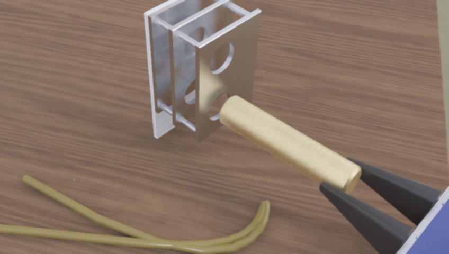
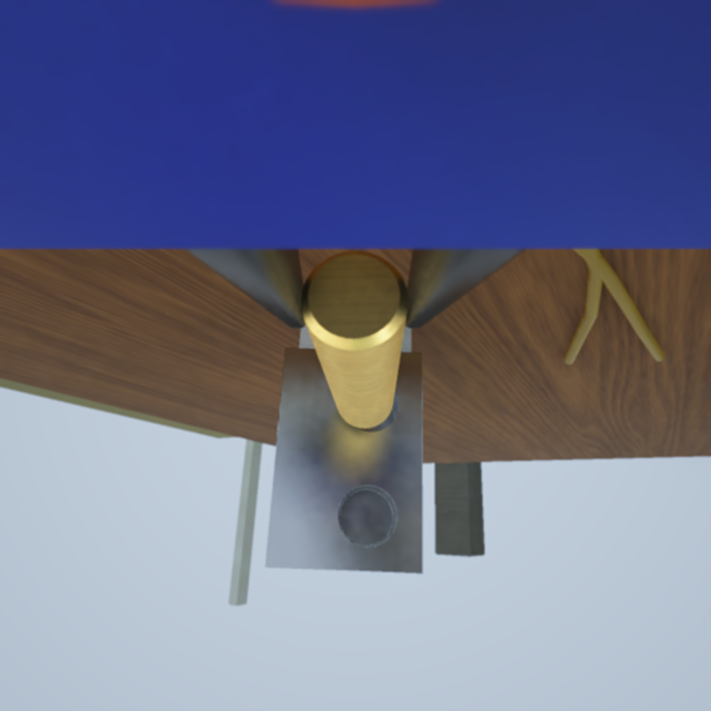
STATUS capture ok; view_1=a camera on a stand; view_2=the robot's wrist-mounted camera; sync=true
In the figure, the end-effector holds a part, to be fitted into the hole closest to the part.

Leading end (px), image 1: (228, 108)
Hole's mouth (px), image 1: (219, 106)
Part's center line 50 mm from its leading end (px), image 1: (278, 138)
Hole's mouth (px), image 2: (371, 404)
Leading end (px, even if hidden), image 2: (364, 401)
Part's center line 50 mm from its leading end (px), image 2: (361, 371)
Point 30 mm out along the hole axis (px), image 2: (373, 387)
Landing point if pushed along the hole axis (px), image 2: (364, 404)
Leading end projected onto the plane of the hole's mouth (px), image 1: (222, 104)

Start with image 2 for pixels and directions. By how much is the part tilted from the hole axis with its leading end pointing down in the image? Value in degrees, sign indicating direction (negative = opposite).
-2

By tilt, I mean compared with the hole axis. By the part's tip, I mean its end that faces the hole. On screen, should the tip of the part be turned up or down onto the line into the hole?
down

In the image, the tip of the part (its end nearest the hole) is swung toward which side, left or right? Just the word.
right

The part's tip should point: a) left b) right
a
